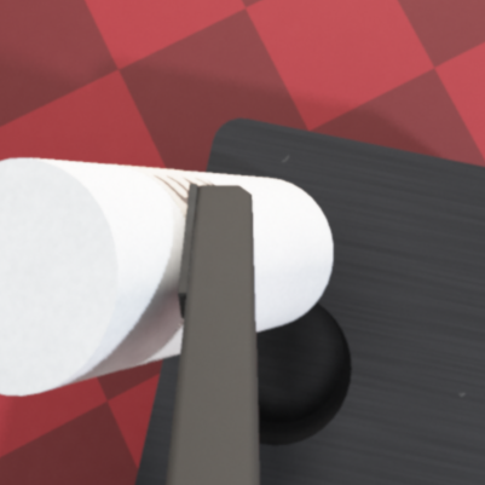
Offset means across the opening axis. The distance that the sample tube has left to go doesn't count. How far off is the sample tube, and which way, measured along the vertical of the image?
16.9 mm toward the top
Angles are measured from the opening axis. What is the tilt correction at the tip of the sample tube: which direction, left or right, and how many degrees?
Left, 20.3°
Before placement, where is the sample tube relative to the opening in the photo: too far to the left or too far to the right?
It's too far to the left.
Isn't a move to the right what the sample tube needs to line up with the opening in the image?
Yes
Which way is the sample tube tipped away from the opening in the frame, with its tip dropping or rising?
rising
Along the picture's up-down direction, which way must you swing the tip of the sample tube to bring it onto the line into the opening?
Downward
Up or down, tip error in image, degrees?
Up 4.3°
